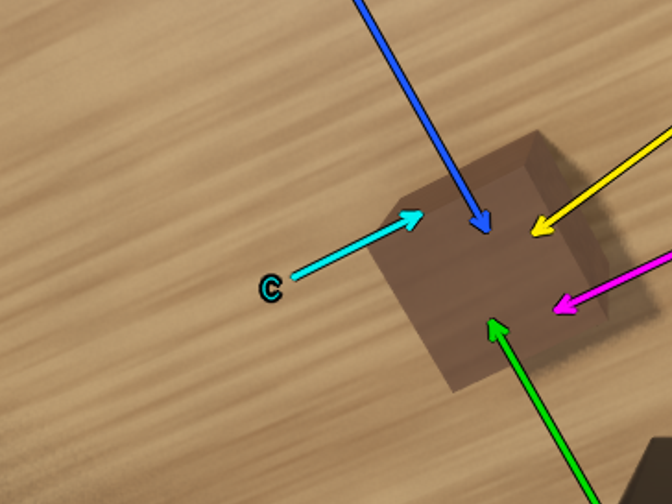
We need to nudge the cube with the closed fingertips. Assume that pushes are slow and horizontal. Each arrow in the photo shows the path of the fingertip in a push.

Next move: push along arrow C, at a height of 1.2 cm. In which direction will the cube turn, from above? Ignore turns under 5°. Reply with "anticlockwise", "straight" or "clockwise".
clockwise
